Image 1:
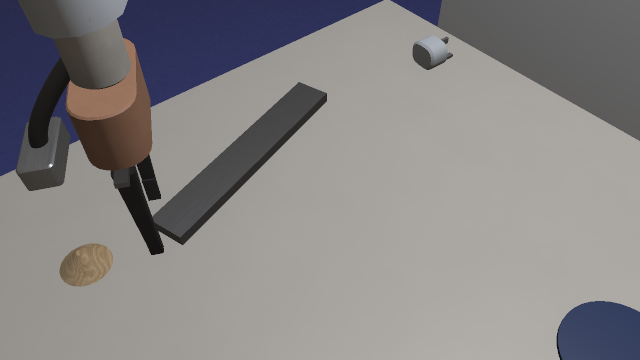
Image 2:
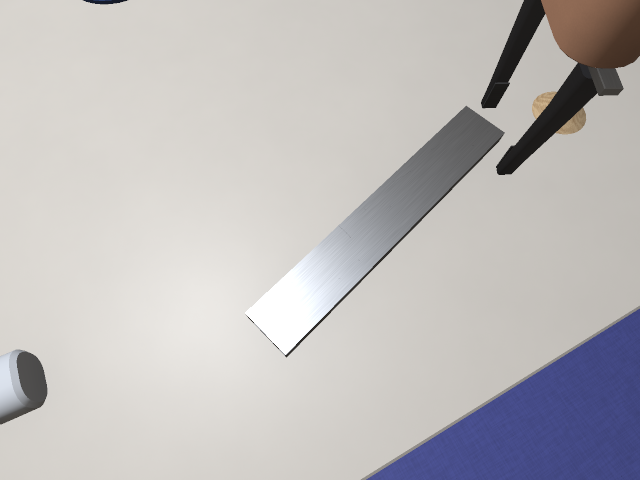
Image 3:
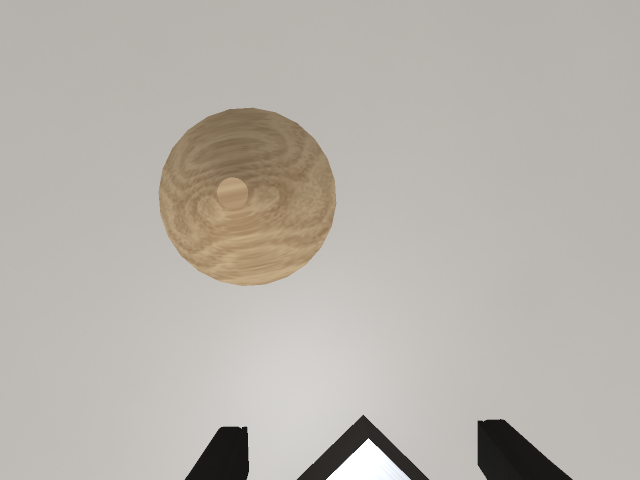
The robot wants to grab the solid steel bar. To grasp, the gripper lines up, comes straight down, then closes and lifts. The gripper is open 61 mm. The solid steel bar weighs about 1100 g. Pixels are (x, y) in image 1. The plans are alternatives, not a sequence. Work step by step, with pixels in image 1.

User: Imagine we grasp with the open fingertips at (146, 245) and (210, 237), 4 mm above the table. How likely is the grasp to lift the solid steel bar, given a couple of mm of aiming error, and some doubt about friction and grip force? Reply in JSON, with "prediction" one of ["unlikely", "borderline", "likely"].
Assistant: Way in: clear.
The fingers overlap it by 9 mm from their tips.
They meet a corner or a slope.
That's too steep for friction to hold.
Answer: {"prediction": "unlikely"}

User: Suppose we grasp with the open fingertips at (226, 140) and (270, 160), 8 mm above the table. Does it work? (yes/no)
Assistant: Way in: clear.
The fingers overlap it by 5 mm from their tips.
Width at the pads: 40 mm
Once gripped, the pads press on it head-on.
Weight: about 1100 g
Center of mass: (248, 153), 3 mm horizontally from the middle of where it's gripped
The pads can hold that.
Answer: yes
